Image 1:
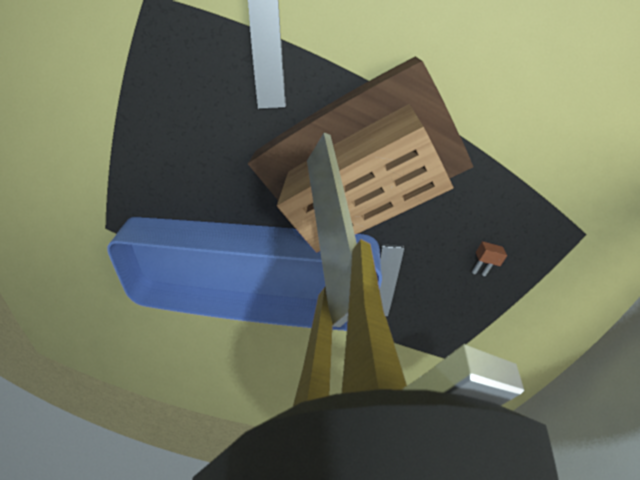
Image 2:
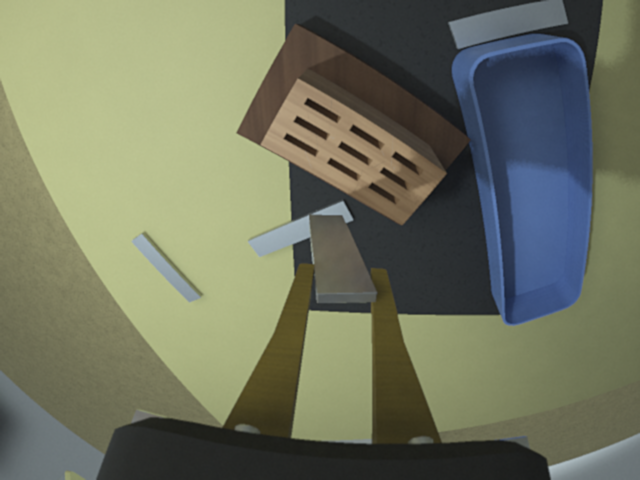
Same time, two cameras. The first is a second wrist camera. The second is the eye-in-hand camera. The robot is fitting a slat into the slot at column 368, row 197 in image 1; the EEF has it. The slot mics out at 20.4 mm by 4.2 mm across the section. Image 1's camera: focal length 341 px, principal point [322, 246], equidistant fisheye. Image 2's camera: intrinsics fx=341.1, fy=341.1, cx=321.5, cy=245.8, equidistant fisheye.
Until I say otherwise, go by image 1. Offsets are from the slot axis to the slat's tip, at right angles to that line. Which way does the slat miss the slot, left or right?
left
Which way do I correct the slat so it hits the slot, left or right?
right
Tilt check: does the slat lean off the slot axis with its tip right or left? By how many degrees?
Left, 11 degrees
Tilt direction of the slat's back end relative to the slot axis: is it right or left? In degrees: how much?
Right, 11 degrees
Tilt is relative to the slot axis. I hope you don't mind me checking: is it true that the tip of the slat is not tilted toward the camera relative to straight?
No
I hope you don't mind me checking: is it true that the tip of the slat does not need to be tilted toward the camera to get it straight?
Yes
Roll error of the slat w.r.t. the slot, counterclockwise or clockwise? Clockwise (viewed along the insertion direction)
Counterclockwise
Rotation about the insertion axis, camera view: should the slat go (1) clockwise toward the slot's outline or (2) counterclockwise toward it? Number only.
1
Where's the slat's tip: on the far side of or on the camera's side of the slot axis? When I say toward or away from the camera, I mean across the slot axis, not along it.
Camera's side
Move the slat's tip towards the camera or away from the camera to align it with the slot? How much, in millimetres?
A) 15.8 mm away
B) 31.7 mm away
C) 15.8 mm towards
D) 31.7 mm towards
B
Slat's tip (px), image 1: [318, 147]
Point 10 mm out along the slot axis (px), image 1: [368, 206]
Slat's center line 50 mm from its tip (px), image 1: [331, 217]
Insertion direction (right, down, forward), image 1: [0.07, -0.63, 0.78]
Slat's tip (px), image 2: [325, 217]
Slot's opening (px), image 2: [355, 153]
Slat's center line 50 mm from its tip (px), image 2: [333, 248]
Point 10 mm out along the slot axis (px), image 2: [355, 160]
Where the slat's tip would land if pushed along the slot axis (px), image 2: [325, 214]
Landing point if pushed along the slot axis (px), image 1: [318, 145]
